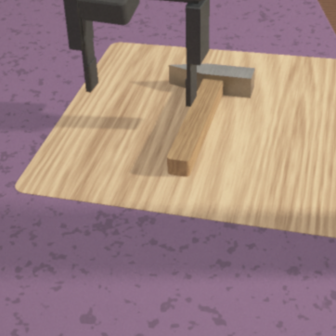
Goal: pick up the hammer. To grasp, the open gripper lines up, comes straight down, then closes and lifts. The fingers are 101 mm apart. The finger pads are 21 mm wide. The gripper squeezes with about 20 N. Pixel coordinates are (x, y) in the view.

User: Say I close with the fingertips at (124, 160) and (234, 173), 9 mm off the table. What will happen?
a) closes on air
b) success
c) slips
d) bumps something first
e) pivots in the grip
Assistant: e
